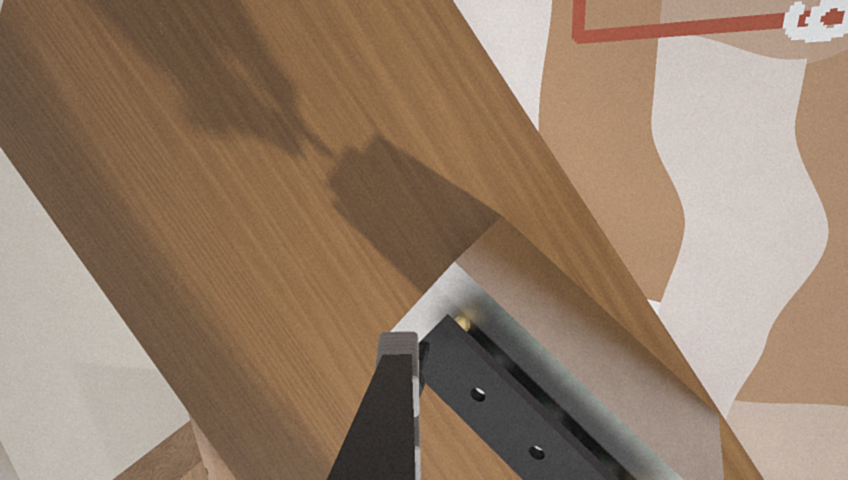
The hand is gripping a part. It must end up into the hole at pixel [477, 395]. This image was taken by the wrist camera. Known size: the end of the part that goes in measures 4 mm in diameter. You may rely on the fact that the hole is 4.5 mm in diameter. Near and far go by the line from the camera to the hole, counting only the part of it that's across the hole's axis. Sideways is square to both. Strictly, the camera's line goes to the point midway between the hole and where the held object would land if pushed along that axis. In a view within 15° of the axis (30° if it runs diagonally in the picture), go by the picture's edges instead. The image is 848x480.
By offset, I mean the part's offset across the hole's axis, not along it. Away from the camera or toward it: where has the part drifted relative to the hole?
Toward it

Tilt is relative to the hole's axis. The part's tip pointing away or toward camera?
away

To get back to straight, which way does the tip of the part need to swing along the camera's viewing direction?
Toward the camera

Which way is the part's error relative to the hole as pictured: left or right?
Left

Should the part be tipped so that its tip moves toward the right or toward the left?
Its tip should move toward the right.

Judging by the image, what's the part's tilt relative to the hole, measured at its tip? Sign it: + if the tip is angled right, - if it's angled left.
-10°

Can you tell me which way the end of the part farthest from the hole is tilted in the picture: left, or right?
Right
